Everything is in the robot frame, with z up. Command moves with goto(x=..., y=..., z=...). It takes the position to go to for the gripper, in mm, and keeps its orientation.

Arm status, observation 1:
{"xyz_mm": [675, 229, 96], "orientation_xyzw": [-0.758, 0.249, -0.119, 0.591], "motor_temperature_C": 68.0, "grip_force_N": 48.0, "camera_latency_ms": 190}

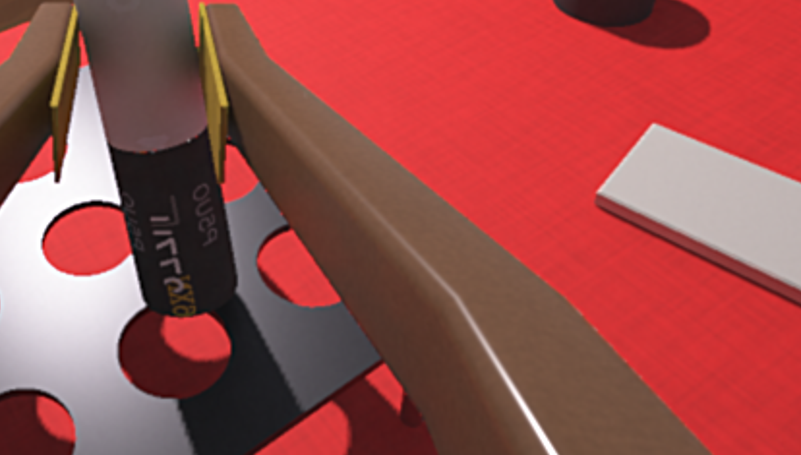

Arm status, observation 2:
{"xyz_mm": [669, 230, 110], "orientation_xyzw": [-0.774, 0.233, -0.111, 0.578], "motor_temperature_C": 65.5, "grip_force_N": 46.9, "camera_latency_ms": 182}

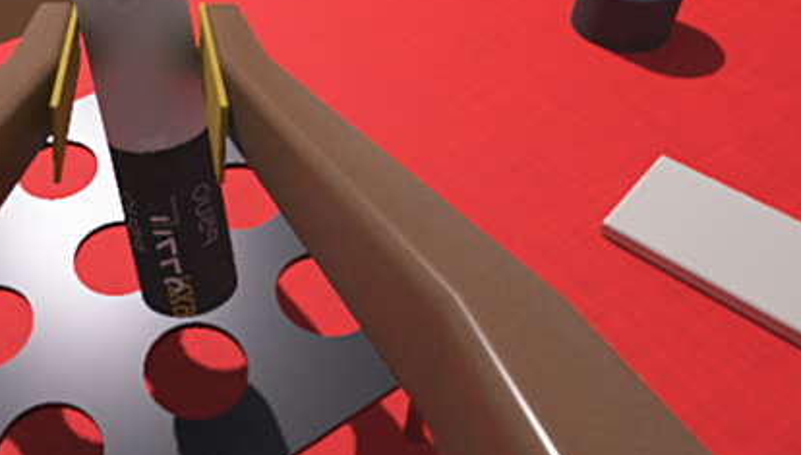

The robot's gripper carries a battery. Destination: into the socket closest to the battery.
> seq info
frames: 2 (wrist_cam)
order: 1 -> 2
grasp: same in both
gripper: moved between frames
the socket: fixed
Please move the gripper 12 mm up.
goto(x=669, y=230, z=122)
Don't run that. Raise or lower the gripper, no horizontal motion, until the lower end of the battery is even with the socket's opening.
goto(x=669, y=230, z=91)
